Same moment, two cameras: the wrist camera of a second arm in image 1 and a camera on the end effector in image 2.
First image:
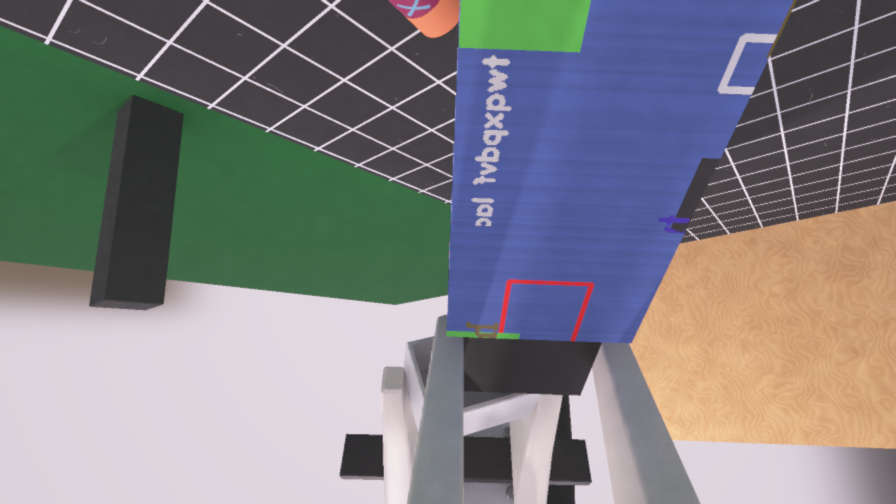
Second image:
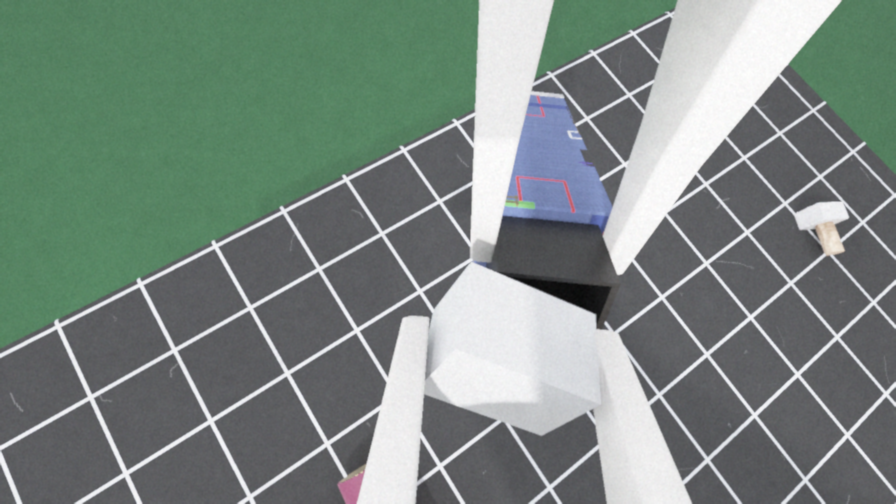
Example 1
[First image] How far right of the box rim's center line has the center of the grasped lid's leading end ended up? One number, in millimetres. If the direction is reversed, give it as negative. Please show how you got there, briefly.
Leading end at (476, 364), box rim at (516, 360)
Gap along the axis ≈ 2.5 mm
Pushed straight on, it lands at (477, 358)
Its miss has a component of 38.7 px left
Scale that way ≈ 4.37 px/mm
Offset = 38.7 / 4.37 = 8.9 mm
Answer: -8.9

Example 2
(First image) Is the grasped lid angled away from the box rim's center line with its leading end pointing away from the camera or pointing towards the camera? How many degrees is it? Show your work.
Leading end at (476, 364)
20 mm back along its center line: (464, 395)
If it were straight, that would be at (471, 408)
The difference has a component of 10.8 px away from the camera
At about 3.39 px/mm, that's 10.8 / 3.39 = 3.2 mm
Its tail end leans asin(3.2 / 20) = 9° that way, so its leading end points towards the camera
Answer: towards, 9°

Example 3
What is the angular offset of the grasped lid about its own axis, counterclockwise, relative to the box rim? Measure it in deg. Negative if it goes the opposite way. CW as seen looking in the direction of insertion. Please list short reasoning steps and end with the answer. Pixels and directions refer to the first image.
Across its leading end, its midline runs from (417, 380) to (532, 350)
Matched to the box rim, that would run from (415, 359) to (537, 370)
So it's rolled about 20° clockwise
Answer: -20

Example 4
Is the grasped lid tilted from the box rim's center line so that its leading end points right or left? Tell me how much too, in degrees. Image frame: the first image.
right, 8°

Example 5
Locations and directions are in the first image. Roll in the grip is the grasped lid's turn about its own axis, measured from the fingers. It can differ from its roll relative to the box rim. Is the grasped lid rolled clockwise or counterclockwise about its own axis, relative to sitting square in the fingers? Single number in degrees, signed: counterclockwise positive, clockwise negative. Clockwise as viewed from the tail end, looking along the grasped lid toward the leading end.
-19

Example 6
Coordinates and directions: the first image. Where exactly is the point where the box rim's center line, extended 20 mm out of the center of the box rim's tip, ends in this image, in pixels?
(506, 405)

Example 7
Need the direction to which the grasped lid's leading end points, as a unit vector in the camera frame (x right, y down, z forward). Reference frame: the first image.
[0.12, -0.61, -0.79]

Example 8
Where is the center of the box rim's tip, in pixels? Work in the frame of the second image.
(550, 306)

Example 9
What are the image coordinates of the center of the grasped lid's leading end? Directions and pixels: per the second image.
(511, 311)

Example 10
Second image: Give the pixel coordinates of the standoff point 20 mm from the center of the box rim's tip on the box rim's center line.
(564, 380)

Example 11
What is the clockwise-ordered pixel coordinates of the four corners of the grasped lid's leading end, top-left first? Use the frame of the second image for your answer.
(471, 260), (595, 313), (543, 352), (433, 309)

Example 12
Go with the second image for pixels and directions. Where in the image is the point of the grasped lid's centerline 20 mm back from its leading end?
(503, 396)

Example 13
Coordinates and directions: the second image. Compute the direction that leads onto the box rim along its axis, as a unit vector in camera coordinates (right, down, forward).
[0.05, -0.60, 0.80]

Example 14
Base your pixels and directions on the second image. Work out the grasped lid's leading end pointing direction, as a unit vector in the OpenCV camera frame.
[0.16, -0.72, 0.67]

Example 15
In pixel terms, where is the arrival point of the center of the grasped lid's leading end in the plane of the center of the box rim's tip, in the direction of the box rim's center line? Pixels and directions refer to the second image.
(510, 303)

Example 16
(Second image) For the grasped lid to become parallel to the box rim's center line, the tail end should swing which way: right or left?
right

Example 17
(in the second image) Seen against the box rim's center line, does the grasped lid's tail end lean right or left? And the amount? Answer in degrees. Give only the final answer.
left, 8°
